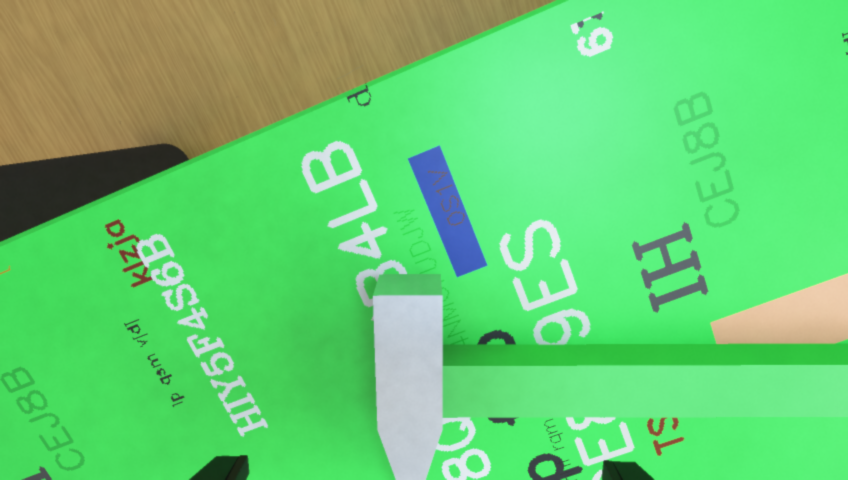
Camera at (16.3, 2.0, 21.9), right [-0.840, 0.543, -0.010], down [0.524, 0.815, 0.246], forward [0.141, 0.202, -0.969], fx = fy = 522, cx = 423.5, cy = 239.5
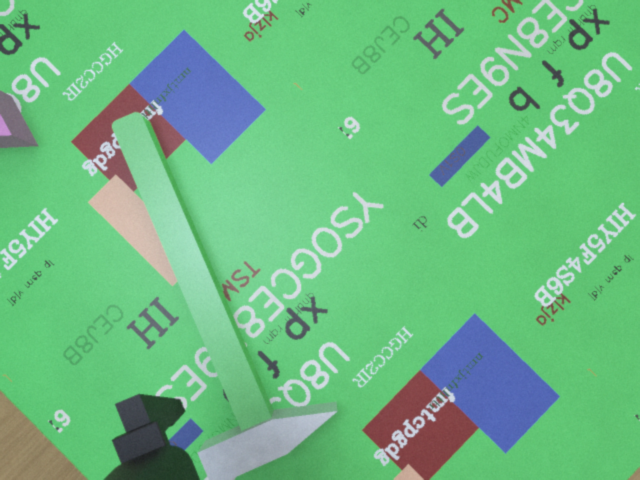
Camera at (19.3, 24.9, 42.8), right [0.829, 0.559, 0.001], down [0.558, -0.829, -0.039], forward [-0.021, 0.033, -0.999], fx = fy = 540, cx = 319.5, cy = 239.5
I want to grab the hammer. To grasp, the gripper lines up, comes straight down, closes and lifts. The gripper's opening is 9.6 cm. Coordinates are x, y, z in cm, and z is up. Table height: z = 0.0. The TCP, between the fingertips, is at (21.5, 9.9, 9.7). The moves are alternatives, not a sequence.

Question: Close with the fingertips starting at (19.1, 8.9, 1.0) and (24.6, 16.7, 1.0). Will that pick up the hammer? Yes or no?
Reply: Yes

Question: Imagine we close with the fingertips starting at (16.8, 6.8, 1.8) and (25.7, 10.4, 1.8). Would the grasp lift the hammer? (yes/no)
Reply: no

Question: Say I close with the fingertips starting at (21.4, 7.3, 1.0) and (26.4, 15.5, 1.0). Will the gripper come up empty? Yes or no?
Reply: Yes
